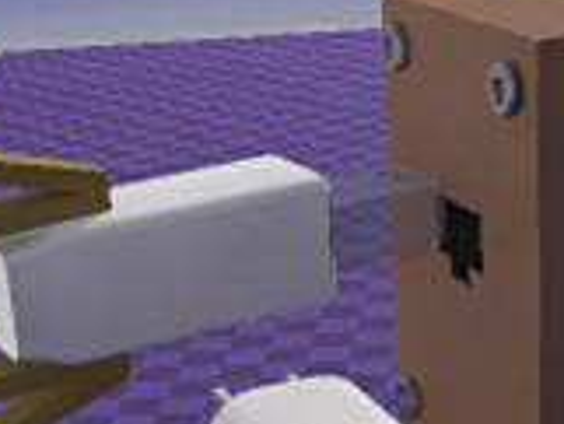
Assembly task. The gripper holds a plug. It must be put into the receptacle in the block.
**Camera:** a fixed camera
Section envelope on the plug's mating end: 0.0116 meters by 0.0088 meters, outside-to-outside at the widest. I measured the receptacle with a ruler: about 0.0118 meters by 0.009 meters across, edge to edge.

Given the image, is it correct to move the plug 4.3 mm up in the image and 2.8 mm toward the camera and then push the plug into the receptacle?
Not yet. That move goes the wrong way. Swing the plug's back end 6.1° away from the camera, pivoting on its tip. Move the plug 4.3 mm down in the image and 2.8 mm toward the camera. Then slide it straight in.
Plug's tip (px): (419, 201)
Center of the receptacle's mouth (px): (459, 233)
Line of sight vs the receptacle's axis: 65.8°
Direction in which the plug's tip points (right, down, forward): [0.90, -0.28, 0.34]
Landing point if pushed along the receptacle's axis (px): (443, 197)
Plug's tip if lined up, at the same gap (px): (434, 237)
